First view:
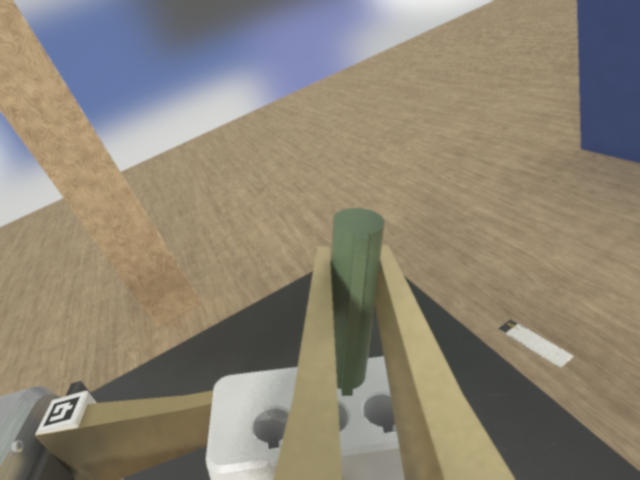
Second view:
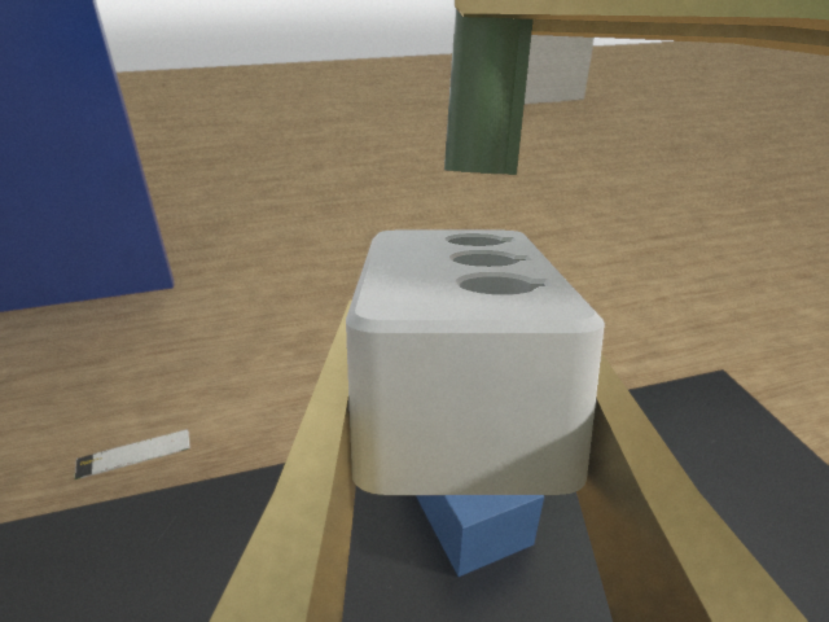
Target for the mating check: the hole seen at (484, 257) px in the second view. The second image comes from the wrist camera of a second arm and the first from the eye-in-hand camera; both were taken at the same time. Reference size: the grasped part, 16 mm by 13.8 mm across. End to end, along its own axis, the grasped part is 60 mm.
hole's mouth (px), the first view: (328, 416)
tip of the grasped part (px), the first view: (345, 373)
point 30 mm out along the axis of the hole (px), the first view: (325, 353)
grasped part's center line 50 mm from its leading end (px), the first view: (356, 251)
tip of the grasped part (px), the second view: (474, 172)
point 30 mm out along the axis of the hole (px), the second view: (490, 112)
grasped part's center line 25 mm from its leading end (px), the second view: (485, 49)
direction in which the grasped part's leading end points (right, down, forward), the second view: [-0.06, 0.96, 0.26]
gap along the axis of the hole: 17.7 mm
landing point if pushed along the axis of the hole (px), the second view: (472, 250)
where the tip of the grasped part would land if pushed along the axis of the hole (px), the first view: (346, 408)

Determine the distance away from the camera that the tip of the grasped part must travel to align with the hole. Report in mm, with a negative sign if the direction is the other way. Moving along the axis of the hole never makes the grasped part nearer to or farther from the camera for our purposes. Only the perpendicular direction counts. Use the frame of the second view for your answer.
-6.5

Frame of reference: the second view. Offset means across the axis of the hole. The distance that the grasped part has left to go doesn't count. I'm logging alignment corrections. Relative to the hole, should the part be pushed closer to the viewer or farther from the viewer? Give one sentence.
It should be pushed closer to the viewer.

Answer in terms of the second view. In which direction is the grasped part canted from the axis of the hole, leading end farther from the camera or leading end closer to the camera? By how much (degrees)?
closer, 4.1°

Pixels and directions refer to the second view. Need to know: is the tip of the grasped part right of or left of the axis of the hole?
left

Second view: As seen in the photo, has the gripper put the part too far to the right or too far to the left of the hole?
It has put it too far to the left.

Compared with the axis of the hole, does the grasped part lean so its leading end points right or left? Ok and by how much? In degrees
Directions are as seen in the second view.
left, 3.0°

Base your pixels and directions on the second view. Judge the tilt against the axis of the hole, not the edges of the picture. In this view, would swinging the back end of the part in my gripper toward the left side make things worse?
No

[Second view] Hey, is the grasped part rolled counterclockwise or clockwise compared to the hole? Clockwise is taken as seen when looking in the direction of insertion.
clockwise

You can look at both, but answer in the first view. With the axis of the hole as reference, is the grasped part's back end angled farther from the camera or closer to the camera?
closer

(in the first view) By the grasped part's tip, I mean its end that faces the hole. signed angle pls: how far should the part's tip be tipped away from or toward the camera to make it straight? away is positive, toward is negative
-3.0°
